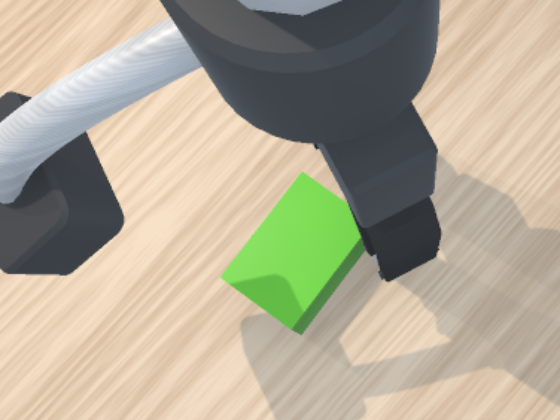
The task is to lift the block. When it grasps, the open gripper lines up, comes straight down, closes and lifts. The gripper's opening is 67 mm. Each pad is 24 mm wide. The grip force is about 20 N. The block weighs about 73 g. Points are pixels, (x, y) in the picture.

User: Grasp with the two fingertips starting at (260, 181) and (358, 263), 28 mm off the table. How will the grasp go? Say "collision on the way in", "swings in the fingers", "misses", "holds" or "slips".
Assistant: misses
